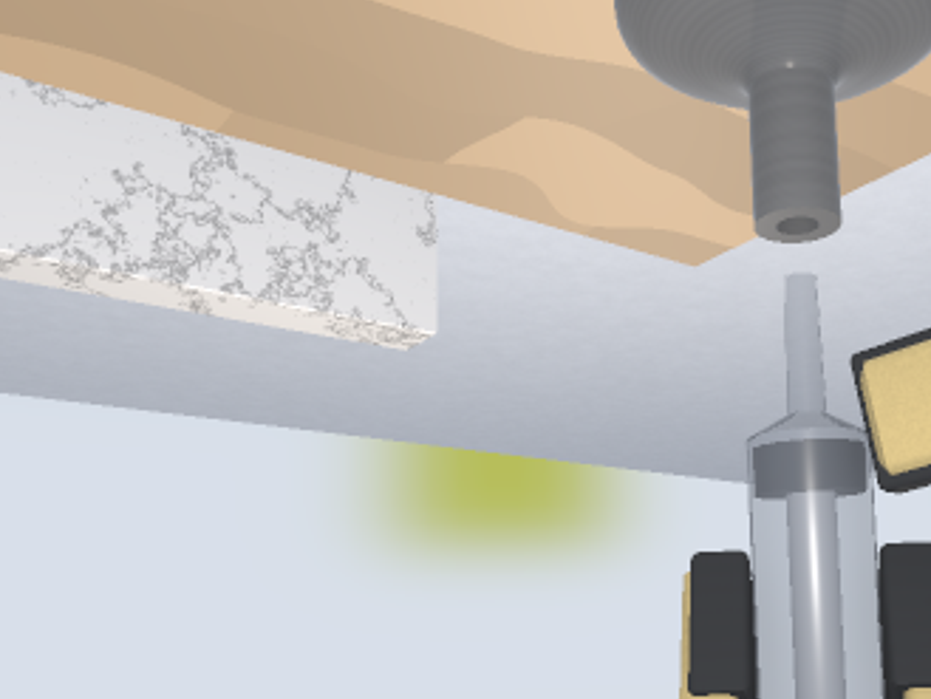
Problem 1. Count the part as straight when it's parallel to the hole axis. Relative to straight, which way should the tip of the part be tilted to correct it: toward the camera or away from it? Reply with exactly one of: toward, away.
away
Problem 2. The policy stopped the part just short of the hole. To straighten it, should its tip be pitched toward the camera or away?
Its tip should be pitched away from the camera.
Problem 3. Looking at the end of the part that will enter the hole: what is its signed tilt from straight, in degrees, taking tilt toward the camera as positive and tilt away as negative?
4°
